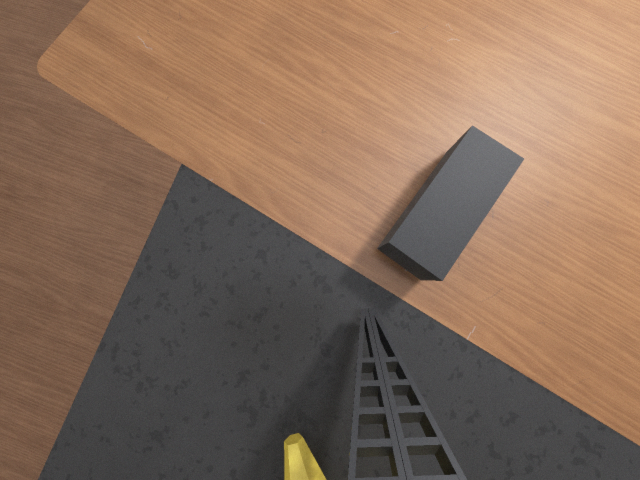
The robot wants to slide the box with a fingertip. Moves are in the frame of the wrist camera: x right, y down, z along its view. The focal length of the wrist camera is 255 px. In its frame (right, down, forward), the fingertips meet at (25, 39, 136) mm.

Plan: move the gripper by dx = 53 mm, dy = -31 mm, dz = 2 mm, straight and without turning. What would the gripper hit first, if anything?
The box
